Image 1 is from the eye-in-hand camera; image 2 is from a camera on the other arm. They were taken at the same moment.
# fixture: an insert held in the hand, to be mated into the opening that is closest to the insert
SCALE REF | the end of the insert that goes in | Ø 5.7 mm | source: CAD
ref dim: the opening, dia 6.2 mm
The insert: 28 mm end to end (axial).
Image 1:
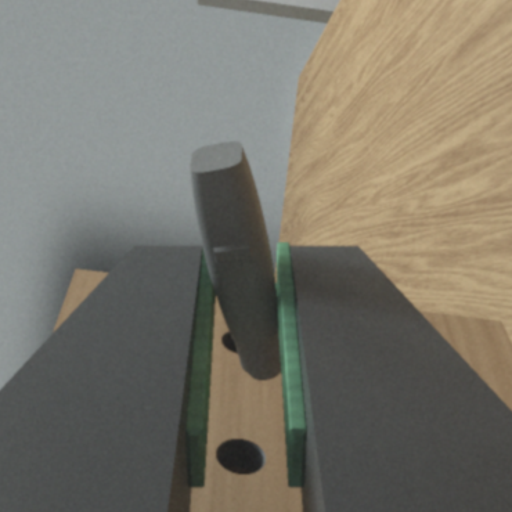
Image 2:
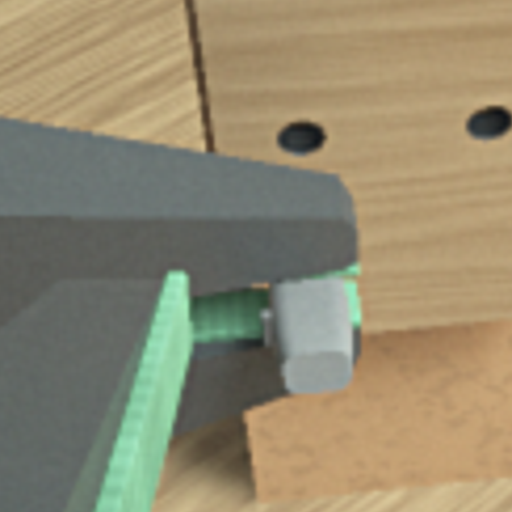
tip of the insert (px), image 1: (266, 369)
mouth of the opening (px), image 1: (240, 456)
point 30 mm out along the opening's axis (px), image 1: (277, 260)
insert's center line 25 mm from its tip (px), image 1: (222, 183)
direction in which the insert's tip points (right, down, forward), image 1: [0.20, 0.86, 0.47]
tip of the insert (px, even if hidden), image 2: (298, 236)
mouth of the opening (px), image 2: (301, 138)
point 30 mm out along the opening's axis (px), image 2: (322, 323)
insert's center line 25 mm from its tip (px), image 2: (315, 355)
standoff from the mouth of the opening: 15.8 mm
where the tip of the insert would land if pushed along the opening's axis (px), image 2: (289, 144)
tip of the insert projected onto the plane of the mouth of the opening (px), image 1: (247, 466)
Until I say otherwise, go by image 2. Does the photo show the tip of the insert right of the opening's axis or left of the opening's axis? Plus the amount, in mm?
left, 1.7 mm
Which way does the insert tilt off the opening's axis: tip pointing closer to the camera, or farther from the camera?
farther
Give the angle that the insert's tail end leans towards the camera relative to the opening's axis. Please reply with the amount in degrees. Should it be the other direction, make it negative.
19
